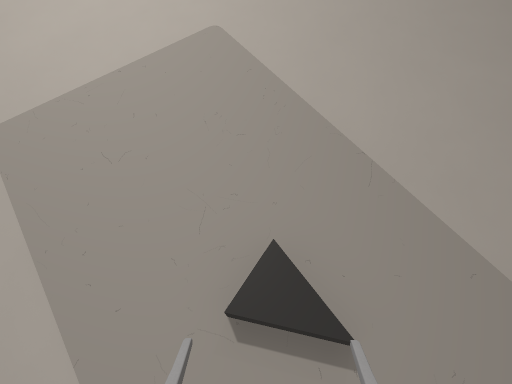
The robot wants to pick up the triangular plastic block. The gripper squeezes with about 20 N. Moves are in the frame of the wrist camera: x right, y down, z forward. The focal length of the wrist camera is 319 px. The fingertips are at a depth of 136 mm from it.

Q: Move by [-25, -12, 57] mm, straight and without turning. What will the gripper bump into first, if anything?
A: The triangular plastic block
